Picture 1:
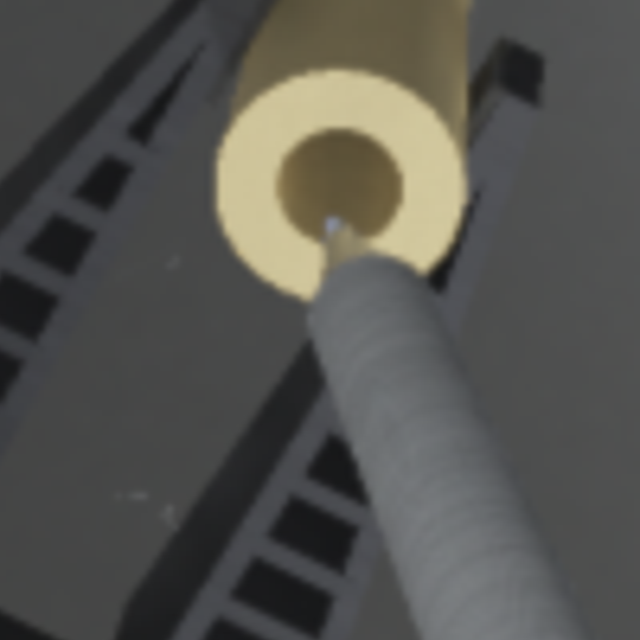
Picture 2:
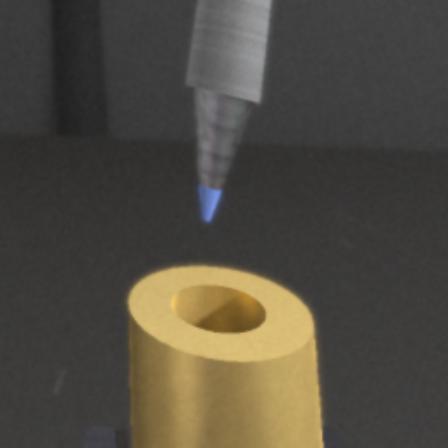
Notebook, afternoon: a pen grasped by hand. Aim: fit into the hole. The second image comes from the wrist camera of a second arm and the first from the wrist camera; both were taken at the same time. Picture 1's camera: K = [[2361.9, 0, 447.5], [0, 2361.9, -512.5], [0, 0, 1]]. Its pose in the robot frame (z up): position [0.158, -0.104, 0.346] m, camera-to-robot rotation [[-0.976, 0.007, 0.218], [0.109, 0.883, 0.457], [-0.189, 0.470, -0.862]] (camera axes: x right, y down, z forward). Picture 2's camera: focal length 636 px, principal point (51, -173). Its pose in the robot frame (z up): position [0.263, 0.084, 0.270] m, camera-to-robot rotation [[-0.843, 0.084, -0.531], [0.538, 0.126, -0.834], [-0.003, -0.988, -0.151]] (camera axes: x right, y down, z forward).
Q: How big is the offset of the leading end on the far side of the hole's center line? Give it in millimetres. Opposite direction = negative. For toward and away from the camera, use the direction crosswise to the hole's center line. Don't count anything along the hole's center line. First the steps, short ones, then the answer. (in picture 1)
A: Picture 1: leading end at (332, 222), hole at (339, 187)
Picture 2: leading end at (205, 220), hole at (217, 307)
Let g be the gap along the axis, d the offset away from picture 1's camera, and s the offset to the right in picture 1
s ≈ -0.2 mm
In picture 1 it looks 2.7 mm out along the axis: 0.45 g + 0.89 d = 2.7
In picture 2 it looks 8.6 mm out along the axis: 0.91 g - 0.34 d + 0.22 s = 8.6
Solving: g = 8.9 mm, d = -1.5 mm
So: -1.5

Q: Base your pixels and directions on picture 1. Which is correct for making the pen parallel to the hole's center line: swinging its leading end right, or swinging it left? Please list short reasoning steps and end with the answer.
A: Leading end at (332, 222)
50 mm back along its center line: (490, 598)
If it were straight, that would be at (276, 620)
The difference has a component of 210.6 px right
At about 16.5 px/mm, that's 210.6 / 16.5 = 12.8 mm
Its rear end leans asin(12.8 / 50) = 15° that way, so its leading end points left
So: right

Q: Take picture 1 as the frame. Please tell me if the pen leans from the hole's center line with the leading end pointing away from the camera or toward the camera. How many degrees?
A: away, 3°
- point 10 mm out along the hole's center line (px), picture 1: (331, 245)
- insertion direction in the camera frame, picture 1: [0.02, -0.17, 0.98]
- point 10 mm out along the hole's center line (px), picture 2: (213, 214)
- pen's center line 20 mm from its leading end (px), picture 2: (227, 52)
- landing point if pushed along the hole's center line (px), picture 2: (209, 301)
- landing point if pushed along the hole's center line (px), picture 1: (339, 171)

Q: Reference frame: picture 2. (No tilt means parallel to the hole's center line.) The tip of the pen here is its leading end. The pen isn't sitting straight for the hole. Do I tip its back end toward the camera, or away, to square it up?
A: Toward

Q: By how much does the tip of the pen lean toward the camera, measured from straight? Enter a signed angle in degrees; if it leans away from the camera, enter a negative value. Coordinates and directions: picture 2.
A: 10°
